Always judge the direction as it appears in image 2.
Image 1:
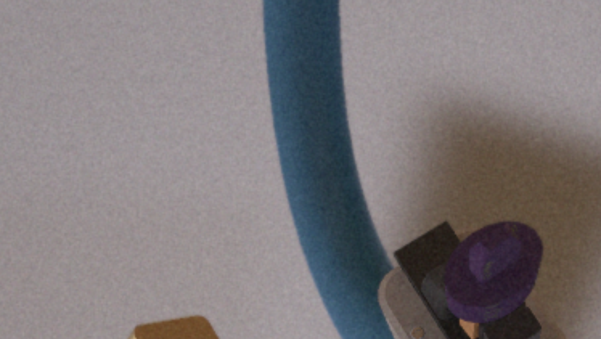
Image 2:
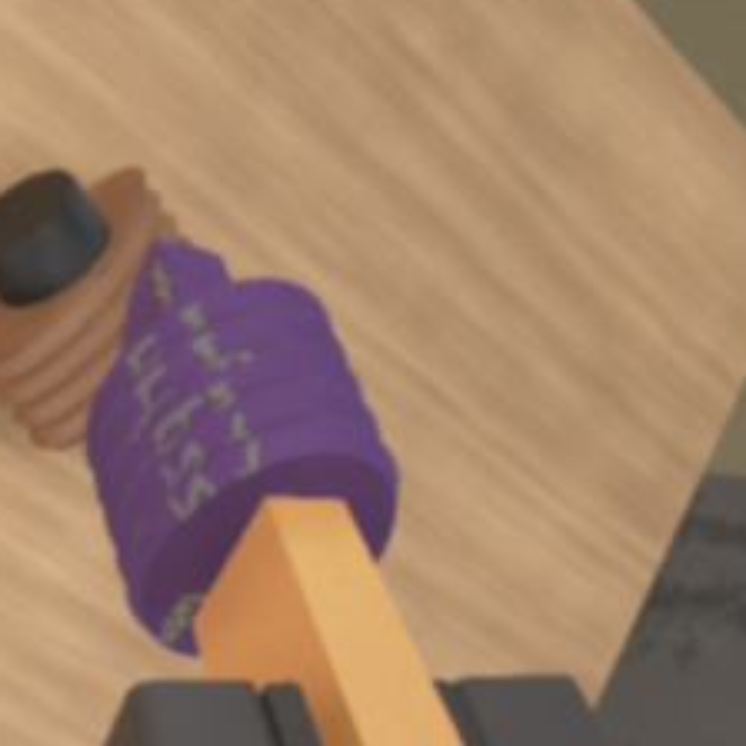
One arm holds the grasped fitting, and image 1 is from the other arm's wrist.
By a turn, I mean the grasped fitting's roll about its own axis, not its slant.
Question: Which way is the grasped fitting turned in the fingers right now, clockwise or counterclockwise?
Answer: Clockwise

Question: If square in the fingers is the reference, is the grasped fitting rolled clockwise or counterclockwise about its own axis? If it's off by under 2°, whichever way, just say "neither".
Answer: Clockwise
